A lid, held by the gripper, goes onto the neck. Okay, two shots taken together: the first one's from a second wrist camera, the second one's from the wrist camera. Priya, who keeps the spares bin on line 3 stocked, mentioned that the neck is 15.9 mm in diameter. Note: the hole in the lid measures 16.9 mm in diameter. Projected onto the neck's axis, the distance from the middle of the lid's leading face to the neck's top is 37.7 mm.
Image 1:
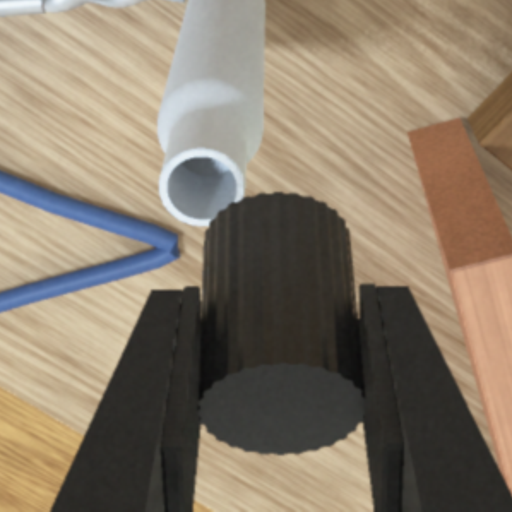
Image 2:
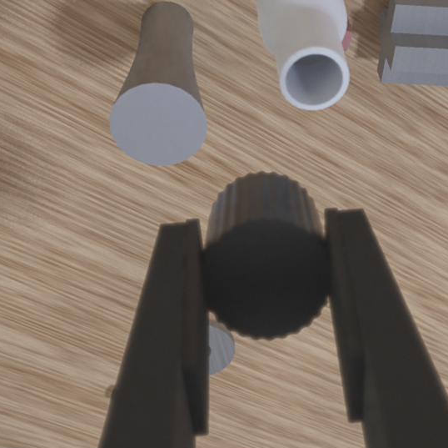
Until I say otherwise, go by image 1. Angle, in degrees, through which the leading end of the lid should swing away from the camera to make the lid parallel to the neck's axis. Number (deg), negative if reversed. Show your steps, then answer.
Leading end at [277, 241]
20 mm back along its center line: [280, 356]
If it were straight, that would be at [278, 316]
The difference has a component of 45.6 px away from the camera
At about 6.46 px/mm, that's 45.6 / 6.46 = 7.1 mm
Its tail end leans asin(7.1 / 20) = 21° that way, so its leading end points toward the camera
Answer: 21
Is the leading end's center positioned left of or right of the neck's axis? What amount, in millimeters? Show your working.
Leading end at [277, 241], neck at [202, 188]
Gap along the axis ≈ 37.7 mm
Pushed straight on, it lands at [275, 139]
Its miss has a component of 70.4 px right
Scale that way ≈ 5.49 px/mm
Offset = 70.4 / 5.49 = 12.8 mm
Answer: Right, 12.8 mm
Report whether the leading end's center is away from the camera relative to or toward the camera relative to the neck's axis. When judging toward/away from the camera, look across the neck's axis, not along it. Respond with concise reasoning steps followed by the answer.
Image 1: leading end at [277, 241], neck at [202, 188]
Image 2: leading end at [264, 224], neck at [314, 80]
Let g be the gap along the axis, d the offset away from image 1's camera, and s the offset to the right in image 1
s ≈ 12.8 mm
In image 1 it looks 6.3 mm out along the axis: 0.44 g + 0.89 d - 0.07 s = 6.3
In image 2 it looks 25.1 mm out along the axis: 0.5 g - 0.84 d - 0.21 s = 25.1
Solving: g = 37.8 mm, d = -10.6 mm
Answer: Toward
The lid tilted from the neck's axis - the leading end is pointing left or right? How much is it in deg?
Left, 2 deg
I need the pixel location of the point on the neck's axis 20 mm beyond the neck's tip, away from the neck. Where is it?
[194, 241]
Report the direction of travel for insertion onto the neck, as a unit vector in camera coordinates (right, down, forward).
[0.00, -0.37, 0.93]
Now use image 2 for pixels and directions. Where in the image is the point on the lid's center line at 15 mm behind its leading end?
[265, 252]
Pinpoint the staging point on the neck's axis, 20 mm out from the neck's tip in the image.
[323, 129]
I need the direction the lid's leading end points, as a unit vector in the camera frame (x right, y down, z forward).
[-0.04, -0.34, 0.94]
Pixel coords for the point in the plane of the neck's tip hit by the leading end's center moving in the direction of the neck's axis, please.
[255, 121]
